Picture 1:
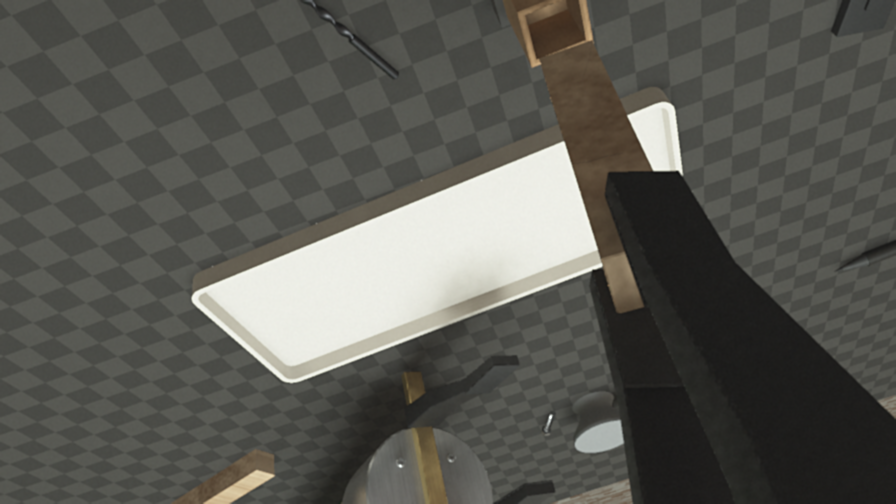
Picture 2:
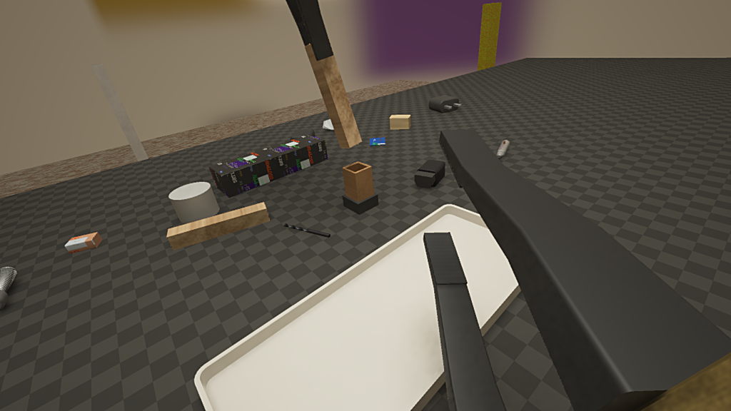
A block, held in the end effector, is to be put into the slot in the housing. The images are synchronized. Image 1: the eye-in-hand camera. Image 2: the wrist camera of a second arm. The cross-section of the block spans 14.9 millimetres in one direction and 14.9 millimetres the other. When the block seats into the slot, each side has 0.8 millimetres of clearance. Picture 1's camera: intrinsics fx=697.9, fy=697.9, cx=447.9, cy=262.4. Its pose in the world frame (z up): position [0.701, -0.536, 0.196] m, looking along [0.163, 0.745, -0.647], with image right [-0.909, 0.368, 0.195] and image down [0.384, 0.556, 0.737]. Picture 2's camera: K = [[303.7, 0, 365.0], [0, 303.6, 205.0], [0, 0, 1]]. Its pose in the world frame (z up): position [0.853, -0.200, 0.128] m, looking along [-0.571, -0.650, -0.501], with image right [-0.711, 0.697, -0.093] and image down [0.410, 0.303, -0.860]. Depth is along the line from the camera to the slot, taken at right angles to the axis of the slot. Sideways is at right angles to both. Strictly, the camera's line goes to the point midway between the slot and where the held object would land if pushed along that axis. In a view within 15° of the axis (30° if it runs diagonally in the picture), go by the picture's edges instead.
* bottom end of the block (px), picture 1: (571, 72)
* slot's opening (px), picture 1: (557, 29)
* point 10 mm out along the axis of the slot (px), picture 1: (567, 46)
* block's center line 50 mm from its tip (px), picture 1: (607, 168)
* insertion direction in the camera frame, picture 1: [-0.20, -0.74, 0.65]
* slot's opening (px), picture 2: (356, 166)
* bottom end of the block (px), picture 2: (351, 144)
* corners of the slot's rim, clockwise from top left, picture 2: (344, 167), (357, 162), (368, 166), (355, 171)
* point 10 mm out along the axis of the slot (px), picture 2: (355, 157)
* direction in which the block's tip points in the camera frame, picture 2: [0.30, 0.86, 0.41]
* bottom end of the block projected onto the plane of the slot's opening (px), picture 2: (354, 167)
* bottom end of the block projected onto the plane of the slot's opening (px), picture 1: (548, 30)
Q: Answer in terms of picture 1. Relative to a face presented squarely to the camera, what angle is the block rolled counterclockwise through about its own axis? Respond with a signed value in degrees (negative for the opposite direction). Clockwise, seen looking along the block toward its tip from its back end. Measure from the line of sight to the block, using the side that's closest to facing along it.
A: -5
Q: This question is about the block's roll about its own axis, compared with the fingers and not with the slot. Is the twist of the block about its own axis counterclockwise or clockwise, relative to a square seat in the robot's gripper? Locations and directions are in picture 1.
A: counterclockwise
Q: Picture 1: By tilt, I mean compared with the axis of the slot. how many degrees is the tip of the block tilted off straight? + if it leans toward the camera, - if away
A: -13°
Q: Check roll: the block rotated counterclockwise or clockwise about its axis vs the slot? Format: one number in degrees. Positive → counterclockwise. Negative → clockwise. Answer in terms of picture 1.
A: 1
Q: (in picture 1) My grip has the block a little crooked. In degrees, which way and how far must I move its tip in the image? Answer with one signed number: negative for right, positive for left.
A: 3°
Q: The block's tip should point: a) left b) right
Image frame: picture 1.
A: a
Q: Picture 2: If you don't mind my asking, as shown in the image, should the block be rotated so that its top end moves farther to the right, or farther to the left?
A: Its top end should move 12° farther to the right.
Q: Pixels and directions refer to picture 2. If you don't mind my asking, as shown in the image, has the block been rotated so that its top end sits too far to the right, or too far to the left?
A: Its top end sits 12° too far to the left.
